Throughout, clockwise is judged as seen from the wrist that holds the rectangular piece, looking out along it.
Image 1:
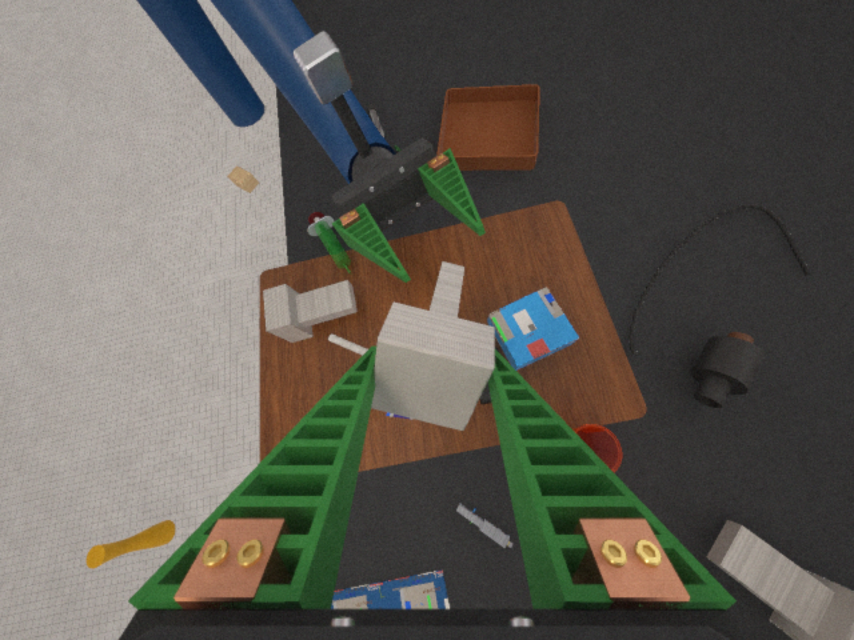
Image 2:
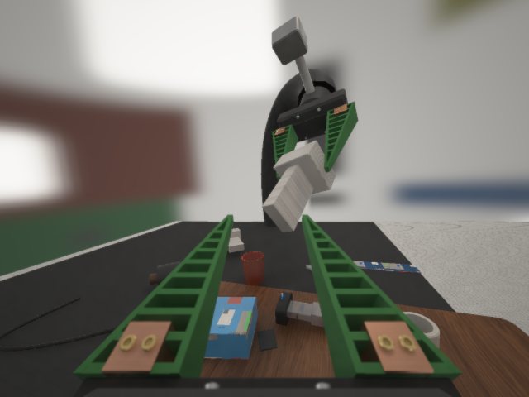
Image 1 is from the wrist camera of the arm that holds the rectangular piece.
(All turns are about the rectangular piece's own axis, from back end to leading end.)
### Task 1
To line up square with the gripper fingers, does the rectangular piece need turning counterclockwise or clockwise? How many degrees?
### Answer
11° counterclockwise
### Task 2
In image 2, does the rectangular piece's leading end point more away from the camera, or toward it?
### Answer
Toward
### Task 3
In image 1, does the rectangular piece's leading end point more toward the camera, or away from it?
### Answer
Away
